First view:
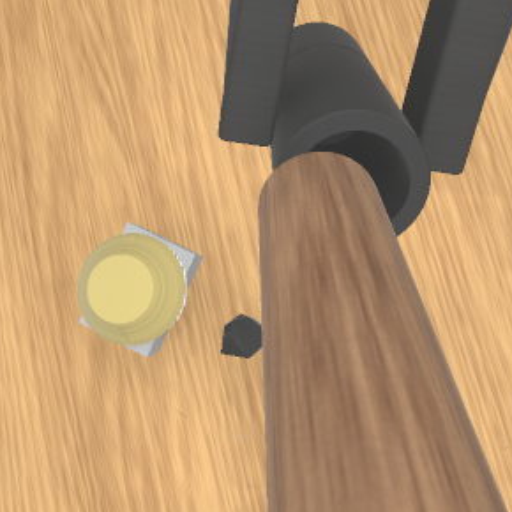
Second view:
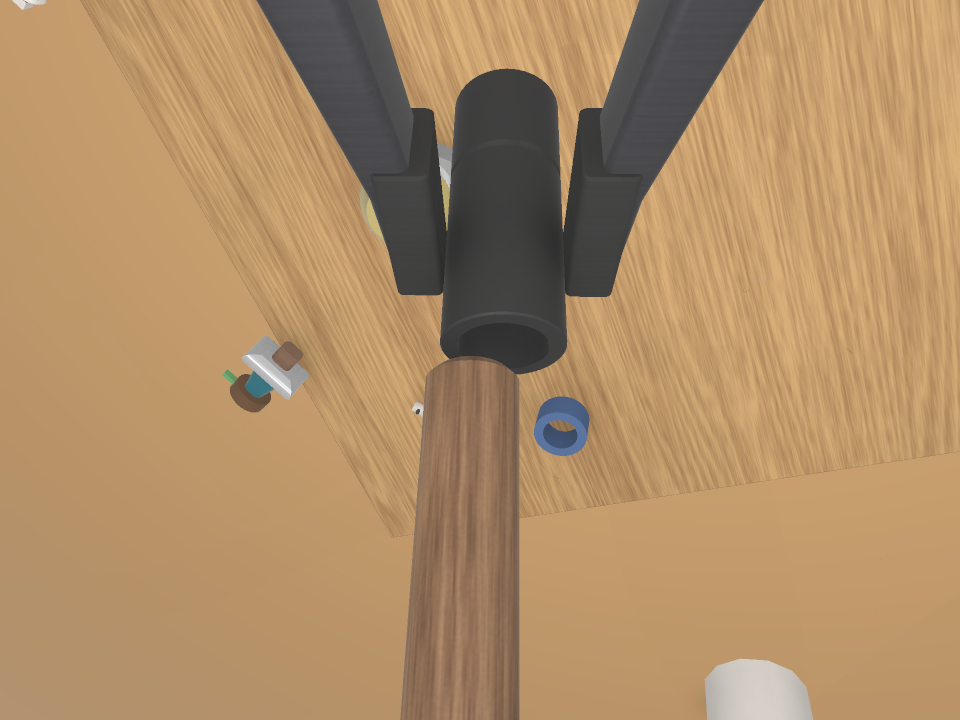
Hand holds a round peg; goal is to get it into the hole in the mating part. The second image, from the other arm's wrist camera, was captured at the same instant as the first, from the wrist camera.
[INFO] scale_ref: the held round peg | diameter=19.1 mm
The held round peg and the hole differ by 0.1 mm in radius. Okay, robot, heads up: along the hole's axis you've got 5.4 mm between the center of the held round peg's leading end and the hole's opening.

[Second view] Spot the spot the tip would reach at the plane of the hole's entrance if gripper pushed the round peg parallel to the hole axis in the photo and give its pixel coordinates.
(473,350)
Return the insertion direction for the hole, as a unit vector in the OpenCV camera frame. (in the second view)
[0.03, -0.88, 0.47]
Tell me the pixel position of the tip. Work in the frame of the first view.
(317,202)
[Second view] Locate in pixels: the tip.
(472,373)
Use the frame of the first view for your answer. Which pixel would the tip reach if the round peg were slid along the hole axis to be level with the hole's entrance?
(314,187)
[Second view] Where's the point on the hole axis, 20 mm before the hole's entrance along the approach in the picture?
(502,437)
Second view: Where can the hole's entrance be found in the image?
(503,347)
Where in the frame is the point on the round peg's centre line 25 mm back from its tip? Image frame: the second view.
(468,492)
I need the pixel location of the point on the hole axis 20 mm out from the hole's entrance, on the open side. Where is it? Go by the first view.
(372,244)
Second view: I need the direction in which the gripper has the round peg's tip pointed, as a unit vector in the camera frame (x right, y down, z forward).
[0.03, -0.88, 0.47]
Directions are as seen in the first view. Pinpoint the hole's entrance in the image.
(352,184)
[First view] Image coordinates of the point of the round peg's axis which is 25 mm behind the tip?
(335,288)
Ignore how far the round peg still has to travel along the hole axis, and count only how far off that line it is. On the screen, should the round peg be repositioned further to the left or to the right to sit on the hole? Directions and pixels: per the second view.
It should be repositioned further to the right.
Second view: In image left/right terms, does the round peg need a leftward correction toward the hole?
No
